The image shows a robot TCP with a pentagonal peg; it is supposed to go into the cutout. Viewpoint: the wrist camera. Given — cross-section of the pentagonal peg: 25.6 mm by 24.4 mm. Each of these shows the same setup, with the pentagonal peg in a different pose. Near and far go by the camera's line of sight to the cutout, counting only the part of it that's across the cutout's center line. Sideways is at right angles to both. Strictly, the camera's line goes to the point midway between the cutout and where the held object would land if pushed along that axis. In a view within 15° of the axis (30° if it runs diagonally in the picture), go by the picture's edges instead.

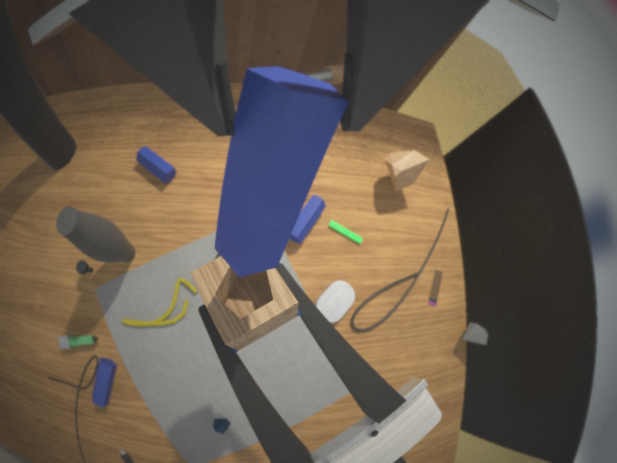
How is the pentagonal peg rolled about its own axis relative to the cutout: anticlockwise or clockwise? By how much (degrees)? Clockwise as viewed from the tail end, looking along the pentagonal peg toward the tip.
5° clockwise
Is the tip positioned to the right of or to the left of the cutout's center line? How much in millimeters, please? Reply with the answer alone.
7.8 mm right
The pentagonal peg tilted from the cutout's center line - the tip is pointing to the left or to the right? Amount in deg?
21° left
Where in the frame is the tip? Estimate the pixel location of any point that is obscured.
[248, 250]
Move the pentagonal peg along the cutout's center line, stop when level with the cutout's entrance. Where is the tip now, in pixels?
[257, 279]
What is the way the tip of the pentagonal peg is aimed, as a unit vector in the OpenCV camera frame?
[-0.33, 0.68, 0.66]
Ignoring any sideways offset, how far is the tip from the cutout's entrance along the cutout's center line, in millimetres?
32.2 mm

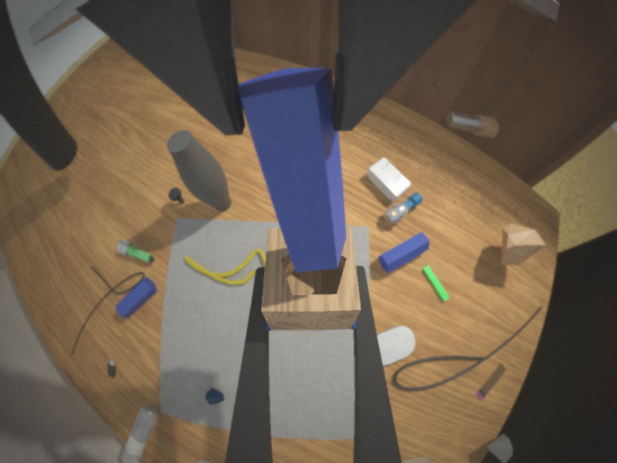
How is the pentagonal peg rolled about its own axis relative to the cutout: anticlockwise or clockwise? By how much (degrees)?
0°
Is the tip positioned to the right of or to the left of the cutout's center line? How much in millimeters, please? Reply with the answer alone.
0.6 mm right
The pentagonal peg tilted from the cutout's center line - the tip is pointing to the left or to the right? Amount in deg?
8° right
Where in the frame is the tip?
[315, 248]
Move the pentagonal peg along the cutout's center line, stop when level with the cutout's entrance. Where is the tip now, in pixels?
[315, 264]
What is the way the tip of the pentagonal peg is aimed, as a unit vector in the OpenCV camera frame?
[0.15, 0.67, 0.73]
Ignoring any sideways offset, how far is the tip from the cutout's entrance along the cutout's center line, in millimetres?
13.3 mm

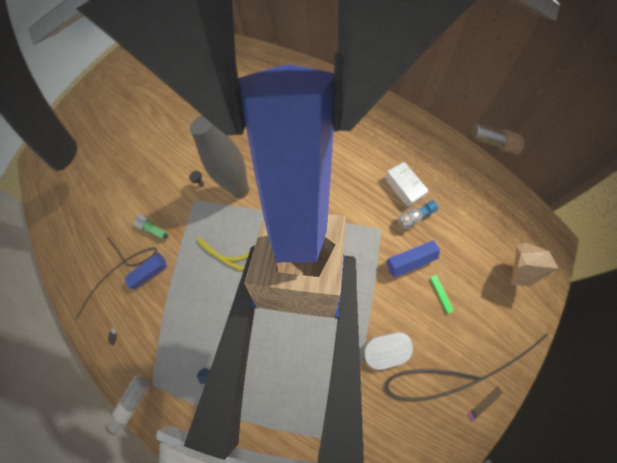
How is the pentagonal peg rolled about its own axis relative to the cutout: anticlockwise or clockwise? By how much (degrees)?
9° anticlockwise
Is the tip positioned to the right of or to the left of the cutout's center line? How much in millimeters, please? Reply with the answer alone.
1.9 mm left
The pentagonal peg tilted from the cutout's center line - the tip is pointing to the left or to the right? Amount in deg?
0°
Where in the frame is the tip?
[296, 239]
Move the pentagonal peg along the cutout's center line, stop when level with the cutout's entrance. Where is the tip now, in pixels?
[297, 253]
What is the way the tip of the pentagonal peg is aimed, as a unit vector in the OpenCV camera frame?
[0.01, 0.61, 0.80]
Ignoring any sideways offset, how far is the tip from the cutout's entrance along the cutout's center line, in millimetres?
10.6 mm

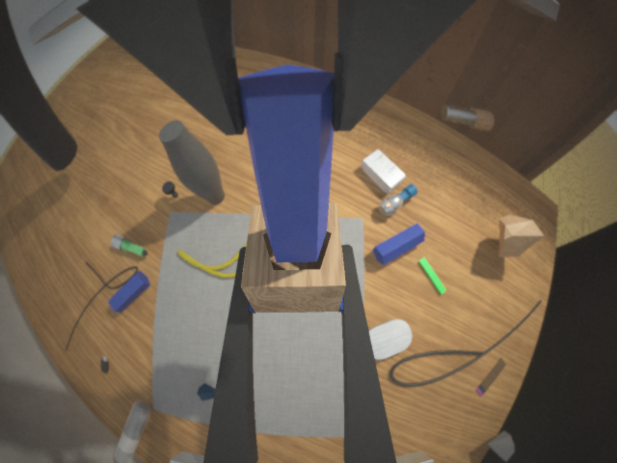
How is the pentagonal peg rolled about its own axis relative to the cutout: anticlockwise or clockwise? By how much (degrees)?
0°
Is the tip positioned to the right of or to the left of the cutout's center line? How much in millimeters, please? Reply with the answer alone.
0.0 mm
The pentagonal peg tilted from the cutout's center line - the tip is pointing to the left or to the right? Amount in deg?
0°
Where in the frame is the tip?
[296, 239]
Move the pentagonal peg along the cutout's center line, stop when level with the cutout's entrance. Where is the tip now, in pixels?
[297, 243]
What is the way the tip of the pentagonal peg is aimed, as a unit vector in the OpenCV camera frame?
[0.01, 0.61, 0.80]
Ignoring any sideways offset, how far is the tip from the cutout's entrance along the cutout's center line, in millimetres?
2.7 mm

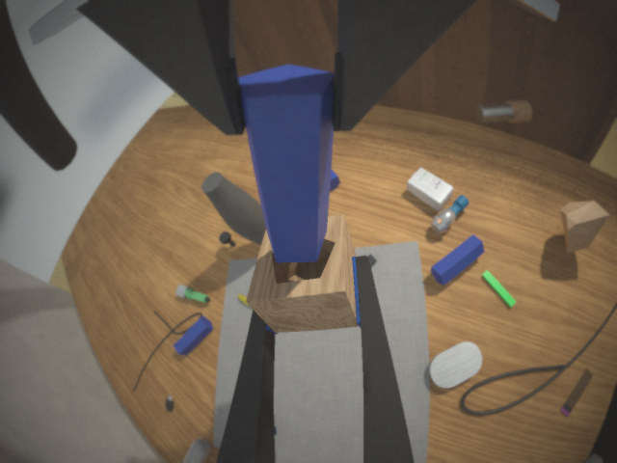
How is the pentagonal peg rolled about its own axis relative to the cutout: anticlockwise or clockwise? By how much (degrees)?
4° anticlockwise
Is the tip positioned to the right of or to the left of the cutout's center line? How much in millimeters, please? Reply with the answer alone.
1.7 mm right
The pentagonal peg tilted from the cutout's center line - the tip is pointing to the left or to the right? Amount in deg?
12° left
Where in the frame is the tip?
[296, 239]
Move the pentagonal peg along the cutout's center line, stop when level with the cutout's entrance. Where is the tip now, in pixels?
[302, 250]
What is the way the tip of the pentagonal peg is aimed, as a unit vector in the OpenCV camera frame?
[0.01, 0.61, 0.80]
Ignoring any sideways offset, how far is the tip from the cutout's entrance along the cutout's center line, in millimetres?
7.0 mm

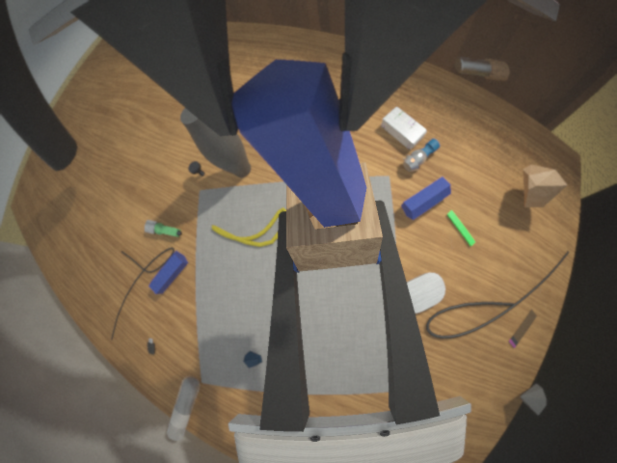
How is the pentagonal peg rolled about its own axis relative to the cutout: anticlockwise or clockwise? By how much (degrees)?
2° clockwise
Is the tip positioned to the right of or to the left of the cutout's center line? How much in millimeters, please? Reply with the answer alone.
2.8 mm right
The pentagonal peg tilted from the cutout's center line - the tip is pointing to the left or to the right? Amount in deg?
11° right
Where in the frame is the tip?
[339, 201]
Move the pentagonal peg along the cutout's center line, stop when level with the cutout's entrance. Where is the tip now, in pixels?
[339, 205]
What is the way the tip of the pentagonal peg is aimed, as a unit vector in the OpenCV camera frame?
[0.33, 0.29, 0.90]
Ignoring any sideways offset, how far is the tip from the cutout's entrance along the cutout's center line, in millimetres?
3.6 mm

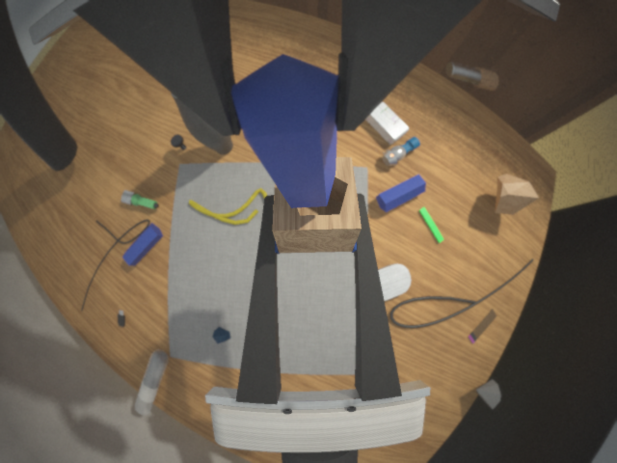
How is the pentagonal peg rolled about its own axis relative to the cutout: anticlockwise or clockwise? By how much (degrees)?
0°
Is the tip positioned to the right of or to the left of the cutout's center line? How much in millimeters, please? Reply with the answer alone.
5.1 mm left
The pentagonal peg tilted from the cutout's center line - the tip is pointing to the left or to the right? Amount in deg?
4° right
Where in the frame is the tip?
[308, 184]
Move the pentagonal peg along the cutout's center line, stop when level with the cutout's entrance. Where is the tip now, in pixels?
[308, 195]
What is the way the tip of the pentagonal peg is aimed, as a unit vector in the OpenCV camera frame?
[0.09, 0.14, 0.99]
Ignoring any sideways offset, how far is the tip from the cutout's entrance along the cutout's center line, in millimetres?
9.2 mm

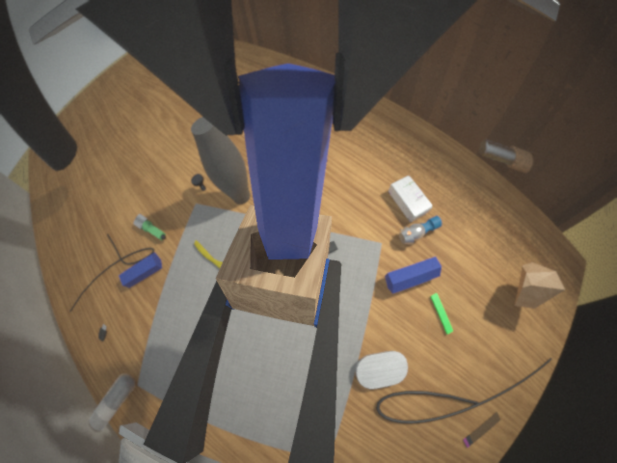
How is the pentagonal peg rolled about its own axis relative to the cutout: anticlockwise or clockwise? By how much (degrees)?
16° anticlockwise
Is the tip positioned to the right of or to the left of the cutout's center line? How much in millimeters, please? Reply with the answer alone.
3.8 mm right
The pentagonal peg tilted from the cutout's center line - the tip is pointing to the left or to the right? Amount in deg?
2° left
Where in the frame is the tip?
[287, 236]
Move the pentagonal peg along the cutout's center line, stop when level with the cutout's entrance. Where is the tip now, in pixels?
[288, 241]
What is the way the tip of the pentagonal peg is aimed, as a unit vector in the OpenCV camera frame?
[-0.06, 0.58, 0.81]
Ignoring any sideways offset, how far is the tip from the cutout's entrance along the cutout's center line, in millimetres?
3.4 mm
